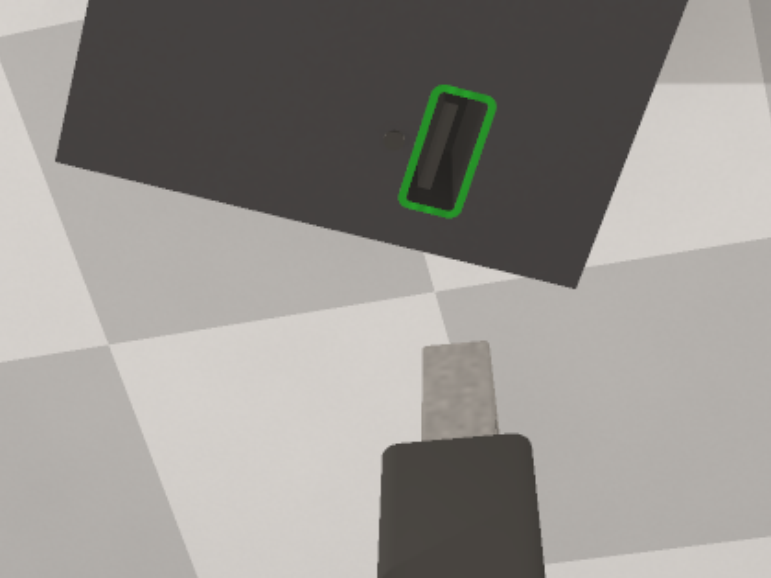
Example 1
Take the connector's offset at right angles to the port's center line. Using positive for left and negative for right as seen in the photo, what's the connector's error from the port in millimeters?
-0.7 mm
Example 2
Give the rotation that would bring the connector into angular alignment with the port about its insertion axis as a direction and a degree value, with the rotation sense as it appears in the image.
clockwise 22 deg
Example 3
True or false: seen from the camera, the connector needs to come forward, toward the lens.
False
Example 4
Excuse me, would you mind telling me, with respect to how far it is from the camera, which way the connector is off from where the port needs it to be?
Too near the camera
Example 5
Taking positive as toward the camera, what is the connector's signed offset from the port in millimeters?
+3.0 mm
